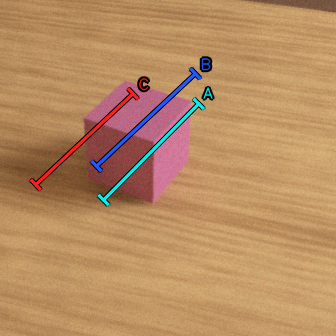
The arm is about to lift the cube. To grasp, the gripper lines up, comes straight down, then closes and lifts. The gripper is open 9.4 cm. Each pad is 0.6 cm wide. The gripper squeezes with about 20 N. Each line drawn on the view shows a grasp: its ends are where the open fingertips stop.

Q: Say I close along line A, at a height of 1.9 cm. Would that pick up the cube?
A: Yes
